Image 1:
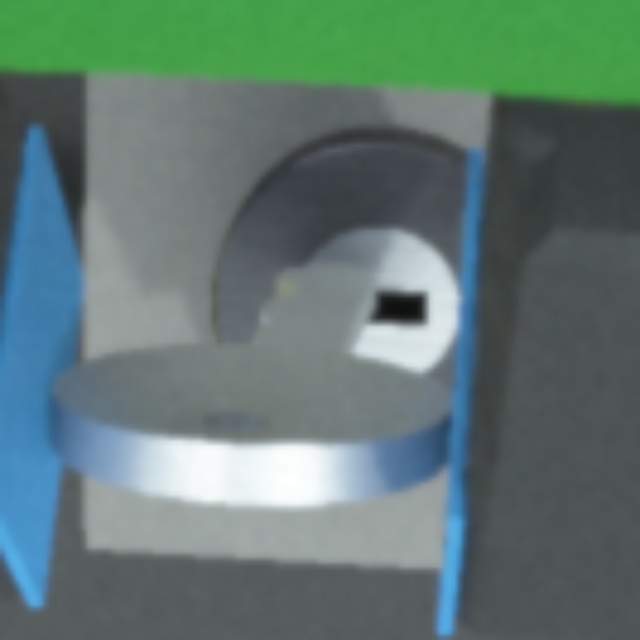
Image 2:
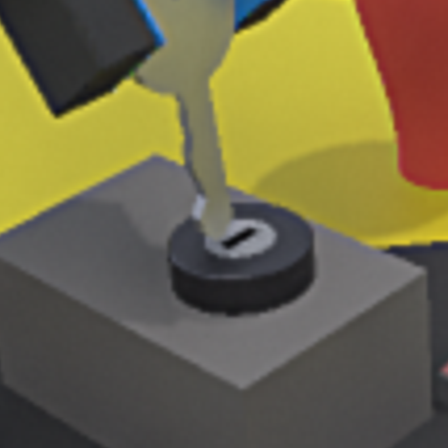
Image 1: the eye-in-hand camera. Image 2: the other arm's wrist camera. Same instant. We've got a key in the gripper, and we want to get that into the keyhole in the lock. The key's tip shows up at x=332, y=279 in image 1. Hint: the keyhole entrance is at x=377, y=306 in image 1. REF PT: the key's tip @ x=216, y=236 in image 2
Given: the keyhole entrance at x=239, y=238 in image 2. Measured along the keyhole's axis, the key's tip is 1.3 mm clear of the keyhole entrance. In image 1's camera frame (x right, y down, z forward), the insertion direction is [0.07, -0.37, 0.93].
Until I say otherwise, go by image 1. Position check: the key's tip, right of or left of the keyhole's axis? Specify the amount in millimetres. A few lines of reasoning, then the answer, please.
Tip at x=332, y=279, keyhole at x=377, y=306
Gap along the axis ≈ 1.3 mm
Pushed straight in, it lands at x=333, y=275
Its miss has a component of 43.8 px left
Scale that way ≈ 11.63 px/mm
Offset = 43.8 / 11.63 = 3.8 mm
=> Left, 3.8 mm
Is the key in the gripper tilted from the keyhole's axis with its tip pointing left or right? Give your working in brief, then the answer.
Tip at x=332, y=279
50 mm back along its center line: x=241, y=435
If it were straight, that would be at x=280, y=468
The difference has a component of 38.9 px left
At about 15.87 px/mm, that's 38.9 / 15.87 = 2.5 mm
Its back end leans asin(2.5 / 50) = 3° that way, so its tip points right
=> Right
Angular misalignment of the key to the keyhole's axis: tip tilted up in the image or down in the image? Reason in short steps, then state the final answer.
Tip at x=332, y=279
50 mm back along its center line: x=241, y=435
If it were straight, that would be at x=280, y=468
The difference has a component of 31.5 px up in the image
At about 15.0 px/mm, that's 31.5 / 15.0 = 2.1 mm
Its back end leans asin(2.1 / 50) = 2° that way, so its tip points down in the image
=> Down
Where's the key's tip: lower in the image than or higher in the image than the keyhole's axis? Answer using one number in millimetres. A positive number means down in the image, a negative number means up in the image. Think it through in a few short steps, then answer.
Tip at x=332, y=279, keyhole at x=377, y=306
Gap along the axis ≈ 1.3 mm
Pushed straight in, it lands at x=333, y=275
Its miss has a component of 30.1 px up in the image
Scale that way ≈ 11.18 px/mm
Offset = 30.1 / 11.18 = 2.7 mm
=> -2.7
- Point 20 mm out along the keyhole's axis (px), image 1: x=365, y=371
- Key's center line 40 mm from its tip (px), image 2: x=182, y=51
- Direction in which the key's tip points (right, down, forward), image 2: [0.14, 0.90, 0.41]
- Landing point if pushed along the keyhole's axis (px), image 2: x=216, y=242
